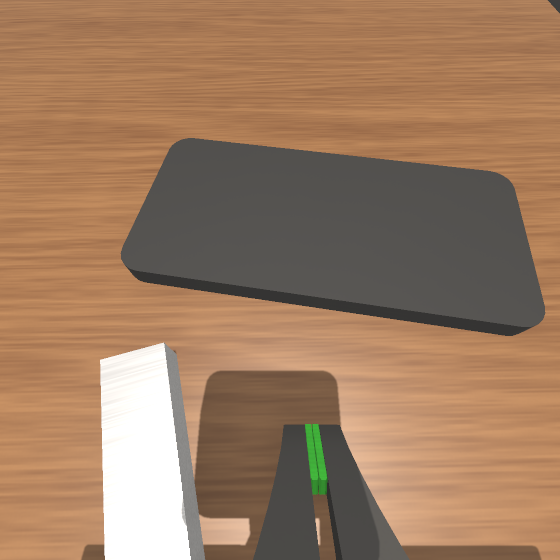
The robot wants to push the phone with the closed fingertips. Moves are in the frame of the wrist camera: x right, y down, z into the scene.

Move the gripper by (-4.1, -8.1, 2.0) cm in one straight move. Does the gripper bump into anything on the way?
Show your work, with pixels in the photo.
Path of the gripper's tip: (311, 430) to (199, 193)
Height above the table: 0.5 cm to 2.6 cm
Nothing is in the way.
Answer: No.

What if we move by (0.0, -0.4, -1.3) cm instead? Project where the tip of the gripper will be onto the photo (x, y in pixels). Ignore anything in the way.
(315, 436)

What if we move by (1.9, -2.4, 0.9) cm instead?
(364, 348)
